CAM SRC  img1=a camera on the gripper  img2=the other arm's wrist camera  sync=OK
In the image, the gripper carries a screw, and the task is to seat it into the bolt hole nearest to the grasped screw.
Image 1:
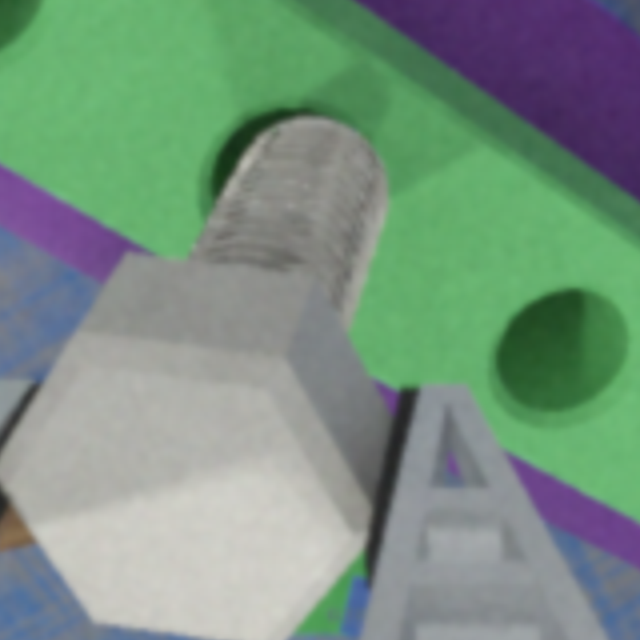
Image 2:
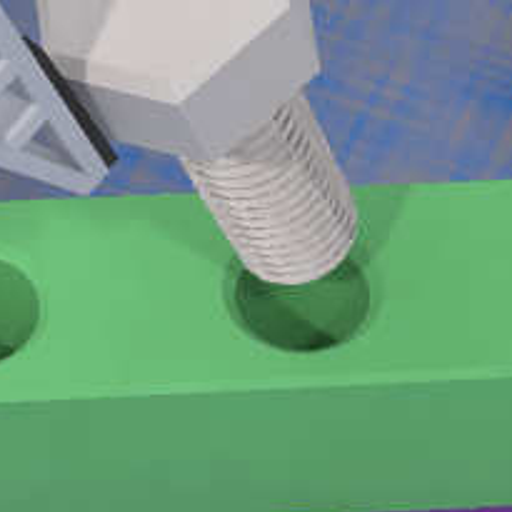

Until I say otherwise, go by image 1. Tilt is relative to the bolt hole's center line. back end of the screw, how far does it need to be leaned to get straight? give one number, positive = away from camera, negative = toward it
+7.3°
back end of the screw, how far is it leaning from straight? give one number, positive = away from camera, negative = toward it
-7.3°
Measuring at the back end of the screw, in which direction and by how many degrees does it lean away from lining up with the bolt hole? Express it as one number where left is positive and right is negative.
+18.6°
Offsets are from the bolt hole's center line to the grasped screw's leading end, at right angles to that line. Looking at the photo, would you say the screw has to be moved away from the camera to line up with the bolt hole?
Yes
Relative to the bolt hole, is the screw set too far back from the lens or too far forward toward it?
Too far forward toward the lens, 3 mm.
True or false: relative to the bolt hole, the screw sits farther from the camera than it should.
False
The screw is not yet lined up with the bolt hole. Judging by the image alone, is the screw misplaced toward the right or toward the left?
Toward the right
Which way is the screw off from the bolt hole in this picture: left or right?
right
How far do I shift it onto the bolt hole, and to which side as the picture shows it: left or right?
3 mm to the left
